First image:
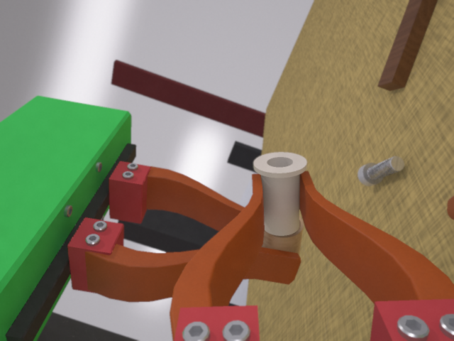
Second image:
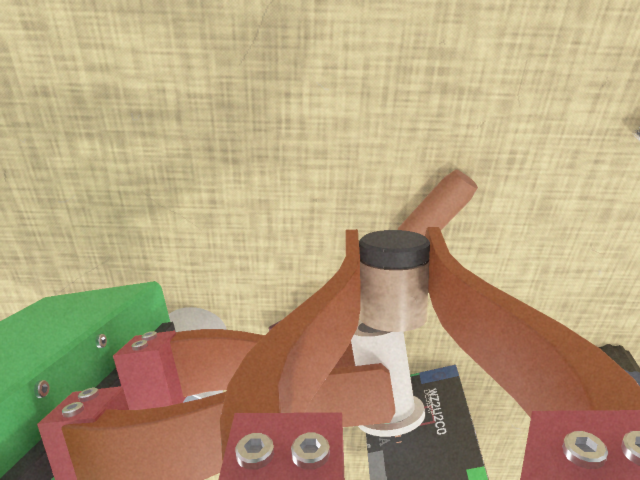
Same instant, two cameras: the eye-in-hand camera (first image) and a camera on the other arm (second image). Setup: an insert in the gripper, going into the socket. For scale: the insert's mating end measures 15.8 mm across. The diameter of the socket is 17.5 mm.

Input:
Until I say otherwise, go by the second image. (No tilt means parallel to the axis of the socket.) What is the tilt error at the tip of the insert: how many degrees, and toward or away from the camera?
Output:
4° away from the camera

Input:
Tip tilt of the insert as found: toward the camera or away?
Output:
As found, the tip is tilted 4° away from the camera.
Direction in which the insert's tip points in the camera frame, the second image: [-0.17, -0.96, -0.21]
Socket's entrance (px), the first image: (281, 222)
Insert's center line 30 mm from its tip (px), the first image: (279, 162)
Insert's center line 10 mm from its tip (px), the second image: (380, 356)
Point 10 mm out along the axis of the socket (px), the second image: (392, 346)
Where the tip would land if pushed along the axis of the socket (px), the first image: (280, 230)

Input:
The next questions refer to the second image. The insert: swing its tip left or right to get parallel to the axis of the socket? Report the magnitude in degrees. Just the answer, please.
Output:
Right, 9°
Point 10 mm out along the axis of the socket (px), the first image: (282, 204)
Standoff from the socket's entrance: 0.0027 m

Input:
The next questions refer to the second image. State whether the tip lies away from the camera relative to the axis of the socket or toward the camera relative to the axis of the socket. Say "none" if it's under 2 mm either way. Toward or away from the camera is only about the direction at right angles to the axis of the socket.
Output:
none

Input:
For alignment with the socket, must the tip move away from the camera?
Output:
Yes
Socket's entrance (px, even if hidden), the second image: (393, 316)
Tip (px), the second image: (375, 325)
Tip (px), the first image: (280, 225)

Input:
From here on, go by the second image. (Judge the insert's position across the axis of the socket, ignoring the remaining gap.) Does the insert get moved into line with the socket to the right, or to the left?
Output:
right
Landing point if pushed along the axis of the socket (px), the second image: (375, 317)
